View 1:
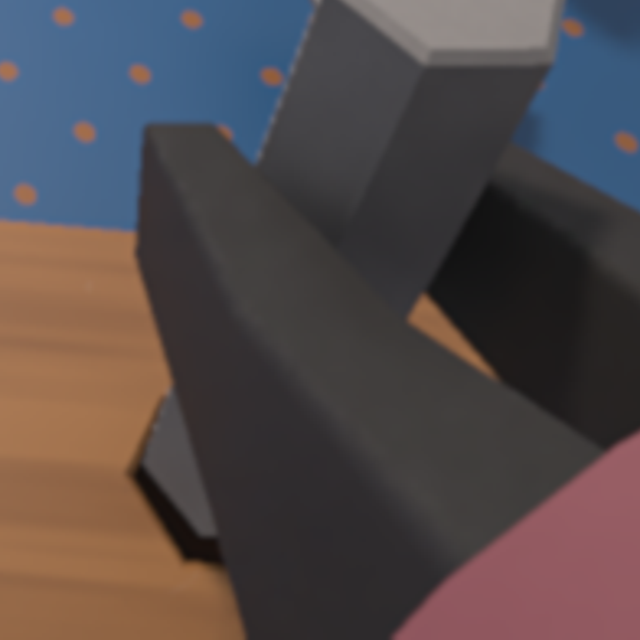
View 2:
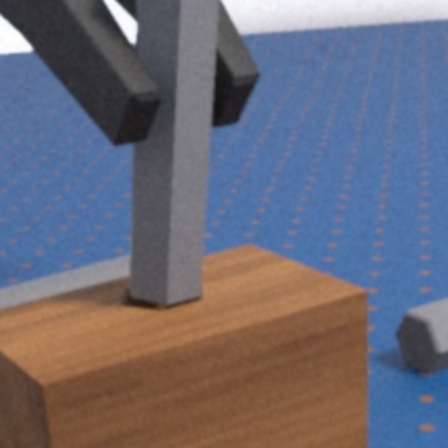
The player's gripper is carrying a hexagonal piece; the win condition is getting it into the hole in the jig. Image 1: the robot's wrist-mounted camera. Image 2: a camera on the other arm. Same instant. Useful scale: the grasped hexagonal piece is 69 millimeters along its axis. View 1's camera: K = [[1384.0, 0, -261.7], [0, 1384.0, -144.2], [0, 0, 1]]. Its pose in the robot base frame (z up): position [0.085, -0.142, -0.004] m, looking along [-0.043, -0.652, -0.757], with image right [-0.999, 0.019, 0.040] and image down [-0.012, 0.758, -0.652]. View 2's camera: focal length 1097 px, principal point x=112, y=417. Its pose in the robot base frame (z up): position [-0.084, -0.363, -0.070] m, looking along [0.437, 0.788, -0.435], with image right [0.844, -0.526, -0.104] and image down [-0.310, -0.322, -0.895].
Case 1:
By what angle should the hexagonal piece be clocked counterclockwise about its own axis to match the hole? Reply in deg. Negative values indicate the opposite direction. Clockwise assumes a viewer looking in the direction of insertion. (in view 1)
-4

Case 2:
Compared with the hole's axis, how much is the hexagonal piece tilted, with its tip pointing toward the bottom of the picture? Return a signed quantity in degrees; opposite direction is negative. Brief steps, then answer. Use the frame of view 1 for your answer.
Tip at x=222, y=465
50 mm back along its center line: x=367, y=153
If it were straight, that would be at x=435, y=242
The difference has a component of 97.6 px toward the top of the picture
At about 13.22 px/mm, that's 97.6 / 13.22 = 7.4 mm
Its tail end leans asin(7.4 / 50) = 9° that way, so its tip points toward the bottom of the picture
=> 9

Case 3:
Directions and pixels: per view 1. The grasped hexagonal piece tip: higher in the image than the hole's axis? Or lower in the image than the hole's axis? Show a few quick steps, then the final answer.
Tip at x=222, y=465, hole at x=219, y=483
Gap along the axis ≈ 1.3 mm
Pushed straight in, it lands at x=218, y=469
Its miss has a component of 13.8 px toward the top of the picture
Scale that way ≈ 10.82 px/mm
Offset = 13.8 / 10.82 = 1.3 mm
=> Higher

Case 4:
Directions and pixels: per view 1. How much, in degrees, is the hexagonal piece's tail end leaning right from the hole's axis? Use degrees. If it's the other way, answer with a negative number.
-3
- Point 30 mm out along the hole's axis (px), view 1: x=330, y=370
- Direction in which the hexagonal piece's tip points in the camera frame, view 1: [0.01, 0.76, 0.65]
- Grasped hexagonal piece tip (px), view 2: x=164, y=290
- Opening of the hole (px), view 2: x=162, y=294
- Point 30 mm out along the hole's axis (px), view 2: x=149, y=148
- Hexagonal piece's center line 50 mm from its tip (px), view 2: x=175, y=36
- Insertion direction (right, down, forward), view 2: [0.10, 0.89, 0.43]
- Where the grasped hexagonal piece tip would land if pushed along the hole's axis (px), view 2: x=164, y=296

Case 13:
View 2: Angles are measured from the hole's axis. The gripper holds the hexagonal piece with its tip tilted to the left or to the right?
The tip is tilted to the left.

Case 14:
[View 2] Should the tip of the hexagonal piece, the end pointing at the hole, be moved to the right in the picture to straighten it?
Yes
